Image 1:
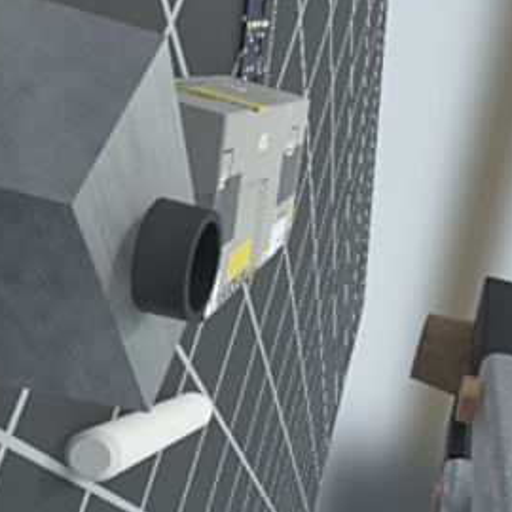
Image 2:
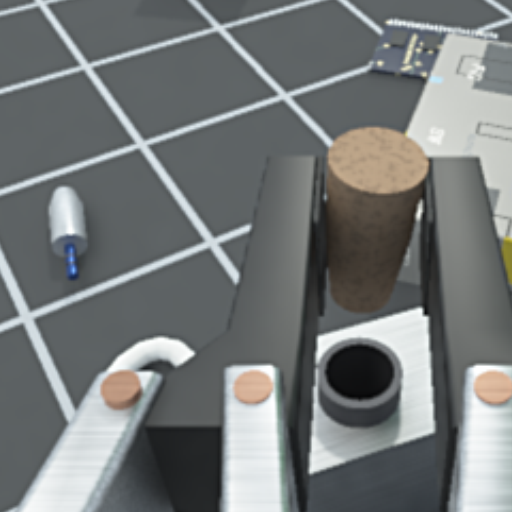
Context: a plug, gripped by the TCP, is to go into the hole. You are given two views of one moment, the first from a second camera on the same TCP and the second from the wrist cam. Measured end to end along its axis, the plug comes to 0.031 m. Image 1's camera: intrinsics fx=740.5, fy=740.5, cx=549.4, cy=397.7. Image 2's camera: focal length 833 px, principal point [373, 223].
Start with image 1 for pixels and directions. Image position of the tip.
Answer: [419, 345]
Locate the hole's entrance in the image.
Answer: [204, 267]
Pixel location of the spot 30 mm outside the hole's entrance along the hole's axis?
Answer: [389, 311]
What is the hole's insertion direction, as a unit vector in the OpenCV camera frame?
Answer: [-0.95, -0.21, -0.21]
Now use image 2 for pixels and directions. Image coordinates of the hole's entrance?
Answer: [359, 371]
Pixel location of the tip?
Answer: [360, 289]
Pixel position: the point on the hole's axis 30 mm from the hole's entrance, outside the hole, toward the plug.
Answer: [362, 277]
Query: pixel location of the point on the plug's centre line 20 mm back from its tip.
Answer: [371, 208]
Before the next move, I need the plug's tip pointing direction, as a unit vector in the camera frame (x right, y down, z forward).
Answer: [-0.10, 0.71, 0.70]
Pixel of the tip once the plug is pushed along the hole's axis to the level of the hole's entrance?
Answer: [357, 404]
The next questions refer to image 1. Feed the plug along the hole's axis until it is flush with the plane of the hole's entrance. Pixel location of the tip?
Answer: [186, 291]
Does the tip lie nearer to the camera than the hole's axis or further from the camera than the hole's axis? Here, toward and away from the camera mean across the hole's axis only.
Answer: nearer
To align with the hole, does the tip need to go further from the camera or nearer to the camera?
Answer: further
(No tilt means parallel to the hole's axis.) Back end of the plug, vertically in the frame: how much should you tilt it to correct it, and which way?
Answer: 4°, up
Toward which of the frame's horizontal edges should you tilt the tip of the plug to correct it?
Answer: Toward the bottom edge
